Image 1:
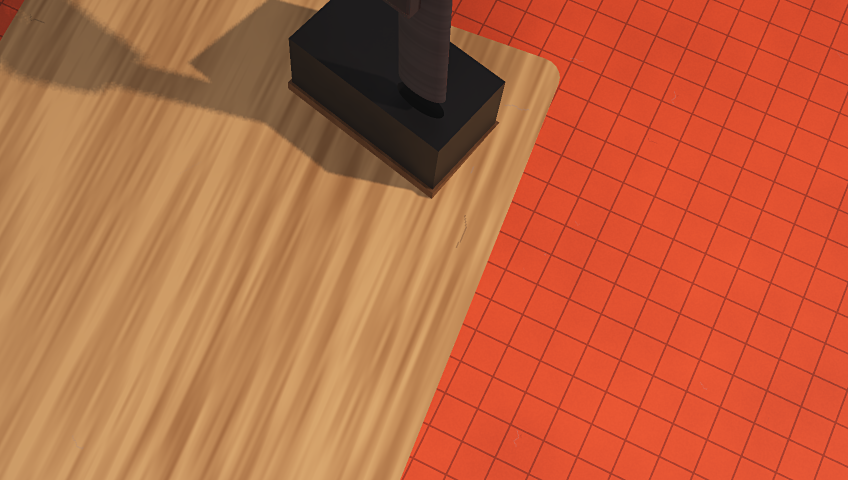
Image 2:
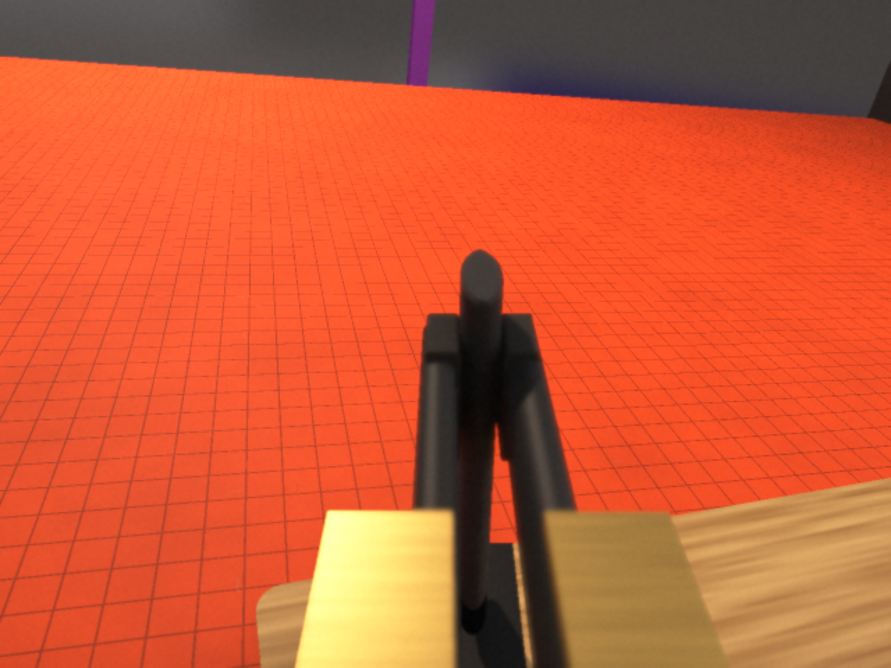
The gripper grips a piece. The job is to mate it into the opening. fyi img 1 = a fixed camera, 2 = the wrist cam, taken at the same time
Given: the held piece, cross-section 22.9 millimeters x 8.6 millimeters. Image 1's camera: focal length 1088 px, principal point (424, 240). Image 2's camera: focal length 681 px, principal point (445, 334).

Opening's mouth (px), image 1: (420, 100)
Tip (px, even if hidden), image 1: (422, 86)
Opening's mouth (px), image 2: (471, 598)
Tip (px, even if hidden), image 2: (471, 574)
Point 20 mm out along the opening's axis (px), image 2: (472, 547)
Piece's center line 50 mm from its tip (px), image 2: (476, 434)
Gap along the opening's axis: 9.9 mm
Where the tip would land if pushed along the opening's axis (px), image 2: (471, 598)
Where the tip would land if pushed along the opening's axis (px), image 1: (420, 100)
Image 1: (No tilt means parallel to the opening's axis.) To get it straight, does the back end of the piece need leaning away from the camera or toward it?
Toward the camera
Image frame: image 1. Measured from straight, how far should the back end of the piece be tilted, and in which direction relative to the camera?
2°, toward the camera
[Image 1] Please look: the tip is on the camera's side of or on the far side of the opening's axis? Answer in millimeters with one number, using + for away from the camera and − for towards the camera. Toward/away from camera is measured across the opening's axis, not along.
0.0
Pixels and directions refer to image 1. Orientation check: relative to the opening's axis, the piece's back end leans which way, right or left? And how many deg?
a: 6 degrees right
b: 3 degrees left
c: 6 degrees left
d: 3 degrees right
b
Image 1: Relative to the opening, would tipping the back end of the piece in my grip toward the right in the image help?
Yes
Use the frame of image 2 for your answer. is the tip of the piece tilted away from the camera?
yes
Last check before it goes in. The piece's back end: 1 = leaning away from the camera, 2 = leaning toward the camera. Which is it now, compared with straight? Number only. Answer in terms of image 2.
2
